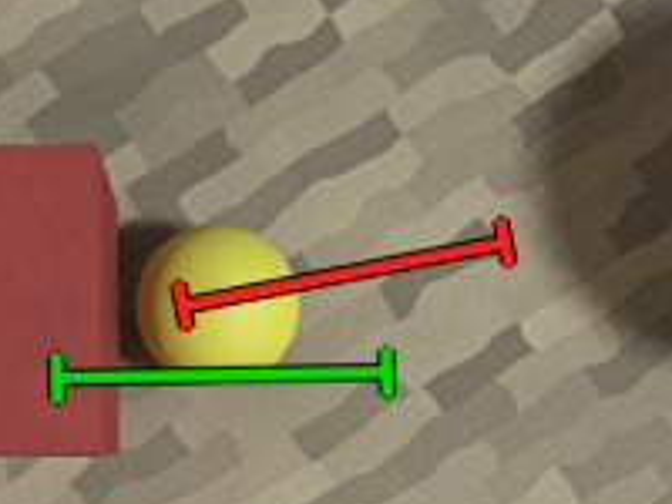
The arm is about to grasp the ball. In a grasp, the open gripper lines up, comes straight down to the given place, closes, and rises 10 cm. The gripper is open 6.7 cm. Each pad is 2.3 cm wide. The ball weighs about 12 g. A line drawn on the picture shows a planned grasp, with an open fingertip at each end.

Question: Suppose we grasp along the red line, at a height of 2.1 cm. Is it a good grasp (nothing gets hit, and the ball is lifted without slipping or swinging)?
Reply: No.
